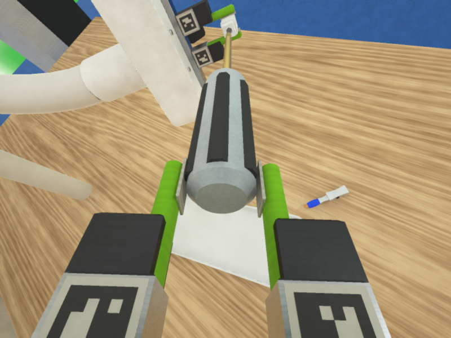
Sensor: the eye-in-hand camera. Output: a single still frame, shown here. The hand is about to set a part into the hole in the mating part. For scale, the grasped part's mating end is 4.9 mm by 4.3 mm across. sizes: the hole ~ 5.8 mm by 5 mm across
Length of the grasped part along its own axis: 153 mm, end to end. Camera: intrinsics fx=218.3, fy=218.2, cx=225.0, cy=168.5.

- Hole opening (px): (229, 31)
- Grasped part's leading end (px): (228, 35)
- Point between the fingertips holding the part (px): (222, 169)
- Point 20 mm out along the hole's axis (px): (228, 38)
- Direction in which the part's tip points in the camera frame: [0.02, -0.73, 0.69]

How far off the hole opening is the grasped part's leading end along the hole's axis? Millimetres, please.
Can't tell exactly when looking along the axis: about 11 to 35 mm. A look from the side would settle it.
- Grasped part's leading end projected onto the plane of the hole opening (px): (228, 25)
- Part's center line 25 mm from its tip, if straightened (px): (228, 46)

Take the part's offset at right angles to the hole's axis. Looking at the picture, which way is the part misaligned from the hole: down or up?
Up

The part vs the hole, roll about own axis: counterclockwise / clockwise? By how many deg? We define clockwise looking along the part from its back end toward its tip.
Hard to tell from this view: somewhere between 30 degrees clockwise and 11 degrees counterclockwise. A closer look or another angle would help.

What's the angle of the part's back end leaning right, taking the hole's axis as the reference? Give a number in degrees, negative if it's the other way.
0
